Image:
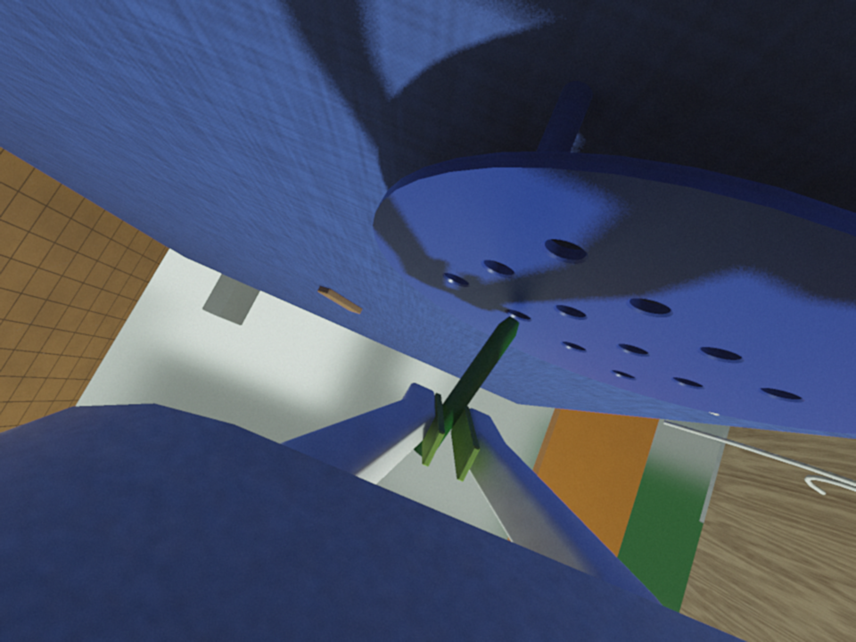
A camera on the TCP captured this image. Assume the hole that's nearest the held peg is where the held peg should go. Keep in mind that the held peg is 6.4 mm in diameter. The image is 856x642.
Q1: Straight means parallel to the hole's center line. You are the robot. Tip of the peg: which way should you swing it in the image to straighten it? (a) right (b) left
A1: b

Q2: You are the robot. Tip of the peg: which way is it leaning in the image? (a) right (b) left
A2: a

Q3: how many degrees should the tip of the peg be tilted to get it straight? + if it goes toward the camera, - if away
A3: -4°

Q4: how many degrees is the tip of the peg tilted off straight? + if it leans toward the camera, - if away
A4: +4°

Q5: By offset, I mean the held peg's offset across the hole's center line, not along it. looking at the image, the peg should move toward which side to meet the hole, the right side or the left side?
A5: the right side

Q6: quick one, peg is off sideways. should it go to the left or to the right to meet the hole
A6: to the right
